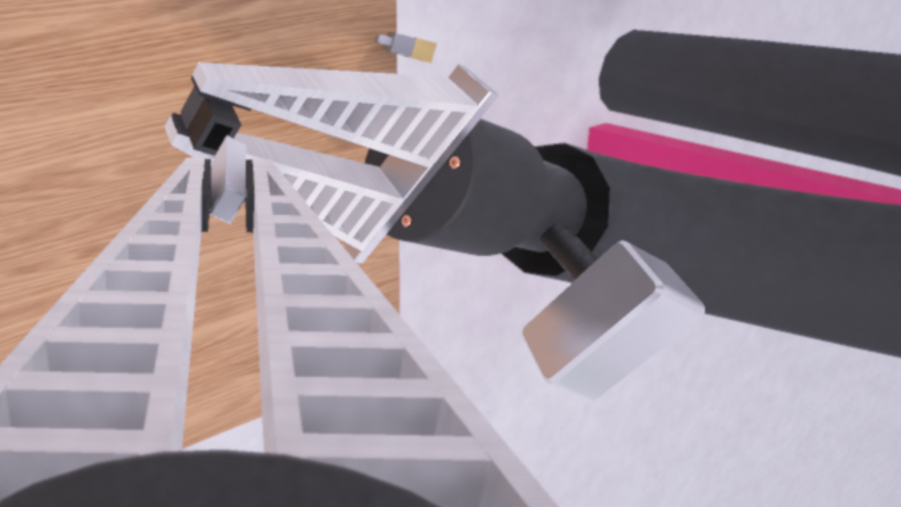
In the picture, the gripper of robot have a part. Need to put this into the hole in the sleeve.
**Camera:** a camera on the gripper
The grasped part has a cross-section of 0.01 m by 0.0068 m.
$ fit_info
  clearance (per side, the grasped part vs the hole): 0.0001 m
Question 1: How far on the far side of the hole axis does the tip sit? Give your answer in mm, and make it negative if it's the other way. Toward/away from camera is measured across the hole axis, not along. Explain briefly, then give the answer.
Tip at (228, 152), hole at (217, 137)
Gap along the axis ≈ 11.1 mm
Pushed straight in, it lands at (220, 132)
Its miss has a component of 3.0 px nearer to the camera
Scale that way ≈ 2.35 px/mm
Offset = 3.0 / 2.35 = 1.3 mm
Final answer: -1.3
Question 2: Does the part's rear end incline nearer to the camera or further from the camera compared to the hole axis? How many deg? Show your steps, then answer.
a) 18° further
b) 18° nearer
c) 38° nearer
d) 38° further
Tip at (228, 152)
30 mm back along its center line: (228, 195)
If it were straight, that would be at (255, 214)
The difference has a component of 23.3 px nearer to the camera
At about 2.55 px/mm, that's 23.3 / 2.55 = 9.1 mm
Its rear end leans asin(9.1 / 30) = 18° that way, so its tip points further from the camera
Final answer: b
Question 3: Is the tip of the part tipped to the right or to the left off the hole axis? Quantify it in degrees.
right, 9°
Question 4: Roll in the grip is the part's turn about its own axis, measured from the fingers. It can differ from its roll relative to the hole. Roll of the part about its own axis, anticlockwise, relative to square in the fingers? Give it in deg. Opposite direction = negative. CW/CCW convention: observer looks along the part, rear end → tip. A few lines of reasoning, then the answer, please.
Across its tip, its midline runs from (221, 148) to (236, 156)
Square in the fingers, that would run from (220, 152) to (237, 152)
So it's rolled about 27° clockwise
Final answer: -27
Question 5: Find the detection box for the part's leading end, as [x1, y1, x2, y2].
[215, 137, 242, 166]
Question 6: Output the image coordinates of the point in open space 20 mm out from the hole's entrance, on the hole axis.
(232, 174)
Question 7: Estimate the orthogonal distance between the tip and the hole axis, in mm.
2.0 mm
